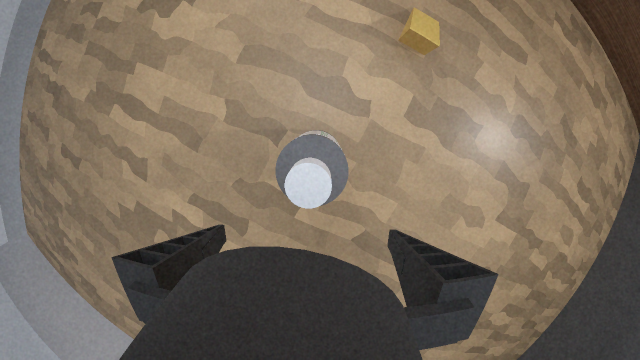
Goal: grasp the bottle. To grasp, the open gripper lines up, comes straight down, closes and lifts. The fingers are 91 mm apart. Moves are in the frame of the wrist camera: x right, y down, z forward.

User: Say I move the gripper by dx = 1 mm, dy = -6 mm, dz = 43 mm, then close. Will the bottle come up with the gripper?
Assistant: No.

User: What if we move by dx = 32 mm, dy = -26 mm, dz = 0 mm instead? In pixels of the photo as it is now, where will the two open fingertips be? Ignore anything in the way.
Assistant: (278, 188) and (440, 190)

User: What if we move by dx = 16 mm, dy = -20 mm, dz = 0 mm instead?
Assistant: (251, 198) and (417, 200)

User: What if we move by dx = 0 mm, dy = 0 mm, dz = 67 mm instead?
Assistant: (255, 216) and (365, 218)

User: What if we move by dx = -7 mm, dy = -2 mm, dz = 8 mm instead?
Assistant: (220, 225) and (373, 230)

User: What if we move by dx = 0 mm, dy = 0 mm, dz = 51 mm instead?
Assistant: (250, 219) and (369, 222)

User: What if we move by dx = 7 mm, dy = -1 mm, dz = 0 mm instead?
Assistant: (236, 231) and (400, 235)

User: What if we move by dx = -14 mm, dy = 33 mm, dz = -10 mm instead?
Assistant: (201, 289) and (363, 301)
